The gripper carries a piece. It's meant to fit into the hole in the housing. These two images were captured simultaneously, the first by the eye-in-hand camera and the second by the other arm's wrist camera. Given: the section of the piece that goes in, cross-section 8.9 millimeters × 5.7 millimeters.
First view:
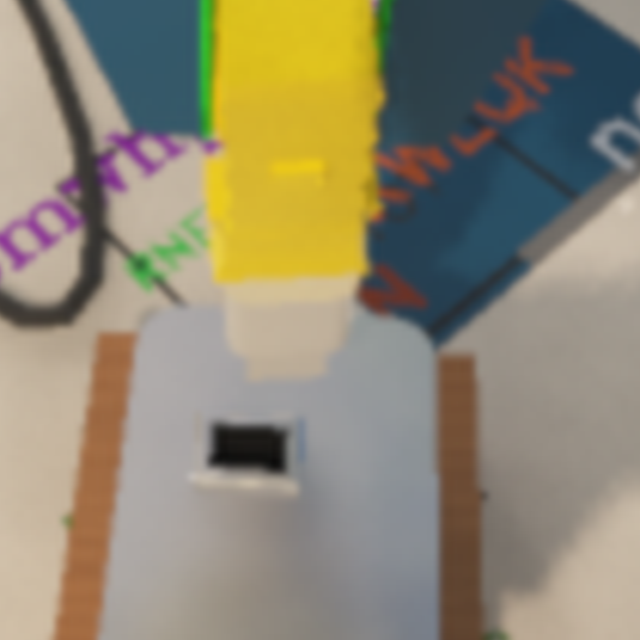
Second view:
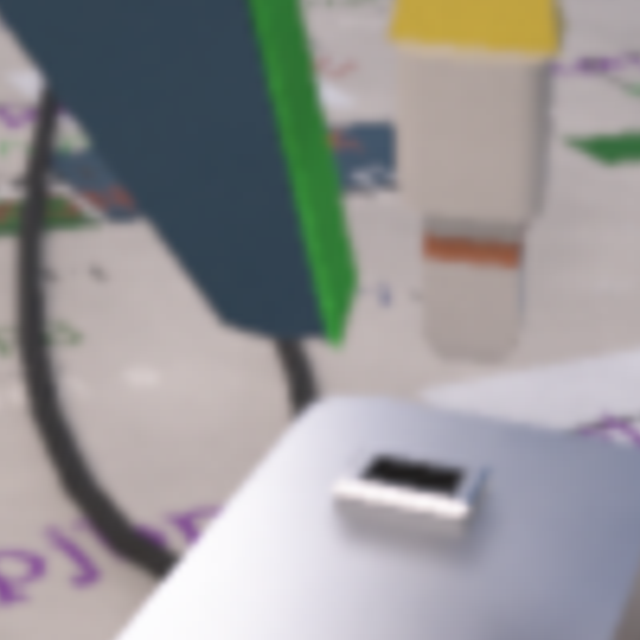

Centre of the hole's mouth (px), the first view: (248, 447)
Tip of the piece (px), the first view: (284, 363)
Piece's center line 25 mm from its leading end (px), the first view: (287, 280)
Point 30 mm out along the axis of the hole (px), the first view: (252, 316)
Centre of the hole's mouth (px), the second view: (413, 475)
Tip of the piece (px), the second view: (473, 351)
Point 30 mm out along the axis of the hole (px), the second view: (432, 175)
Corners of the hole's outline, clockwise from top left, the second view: (375, 452), (469, 470), (453, 498), (356, 480)
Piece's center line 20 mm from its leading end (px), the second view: (475, 165)
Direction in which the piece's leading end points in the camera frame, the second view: [-0.07, 0.74, 0.67]
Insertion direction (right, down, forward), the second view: [-0.12, 0.85, 0.52]
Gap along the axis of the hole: 12 mm
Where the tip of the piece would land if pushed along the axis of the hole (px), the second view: (465, 458)
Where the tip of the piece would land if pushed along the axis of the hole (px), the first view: (280, 410)
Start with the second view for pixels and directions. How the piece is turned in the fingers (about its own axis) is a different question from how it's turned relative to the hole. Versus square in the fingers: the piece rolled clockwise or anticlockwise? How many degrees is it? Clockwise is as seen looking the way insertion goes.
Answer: 7.2° anticlockwise
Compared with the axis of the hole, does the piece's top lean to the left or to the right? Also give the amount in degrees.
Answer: 3.3° left
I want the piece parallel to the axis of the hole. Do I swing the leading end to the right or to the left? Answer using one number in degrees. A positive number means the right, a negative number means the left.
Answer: -3.3
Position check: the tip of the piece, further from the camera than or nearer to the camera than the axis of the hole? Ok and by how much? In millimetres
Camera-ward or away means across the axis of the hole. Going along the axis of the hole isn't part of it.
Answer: 5 mm further
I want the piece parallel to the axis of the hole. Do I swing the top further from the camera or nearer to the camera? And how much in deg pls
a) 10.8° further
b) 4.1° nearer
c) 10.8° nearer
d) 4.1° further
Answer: a
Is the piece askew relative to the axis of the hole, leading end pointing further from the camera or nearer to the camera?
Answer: Further
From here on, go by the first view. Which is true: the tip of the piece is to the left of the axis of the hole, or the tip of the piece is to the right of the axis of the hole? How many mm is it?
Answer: 4 mm right
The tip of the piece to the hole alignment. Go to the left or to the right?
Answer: Left
